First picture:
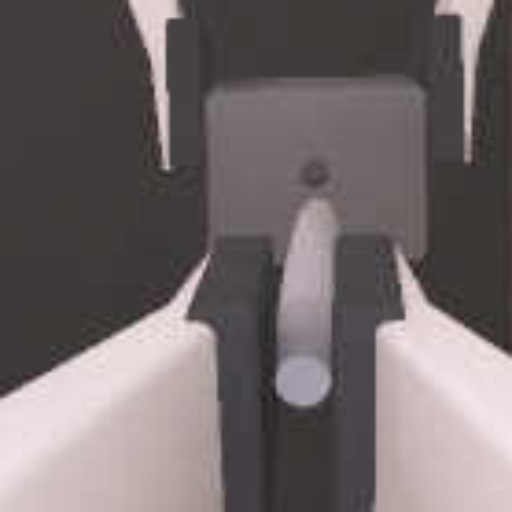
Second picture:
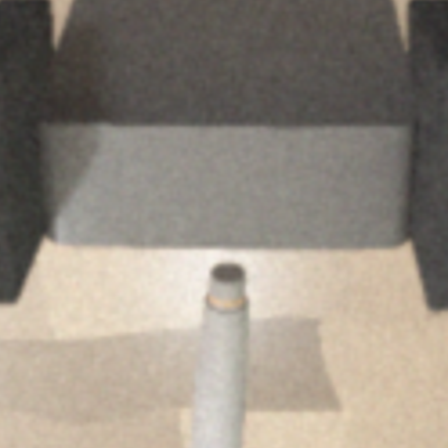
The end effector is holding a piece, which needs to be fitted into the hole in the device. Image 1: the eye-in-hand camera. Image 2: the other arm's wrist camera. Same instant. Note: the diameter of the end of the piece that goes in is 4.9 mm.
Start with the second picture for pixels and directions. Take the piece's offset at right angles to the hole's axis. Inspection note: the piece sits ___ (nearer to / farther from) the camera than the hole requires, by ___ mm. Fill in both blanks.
Farther from, 2.9 mm
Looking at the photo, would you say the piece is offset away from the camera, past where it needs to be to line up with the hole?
Yes
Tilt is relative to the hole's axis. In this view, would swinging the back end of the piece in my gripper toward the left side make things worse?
Yes
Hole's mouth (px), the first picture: (314, 173)
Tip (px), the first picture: (318, 212)
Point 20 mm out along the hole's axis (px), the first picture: (318, 198)
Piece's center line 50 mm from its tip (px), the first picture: (309, 305)
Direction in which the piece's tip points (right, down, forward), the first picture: [0.03, -0.21, 0.98]
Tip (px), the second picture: (228, 272)
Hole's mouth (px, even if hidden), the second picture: (225, 174)
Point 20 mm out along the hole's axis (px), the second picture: (227, 302)
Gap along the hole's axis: 1.73 cm
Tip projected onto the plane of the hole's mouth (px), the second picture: (226, 160)
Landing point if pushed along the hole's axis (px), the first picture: (314, 189)
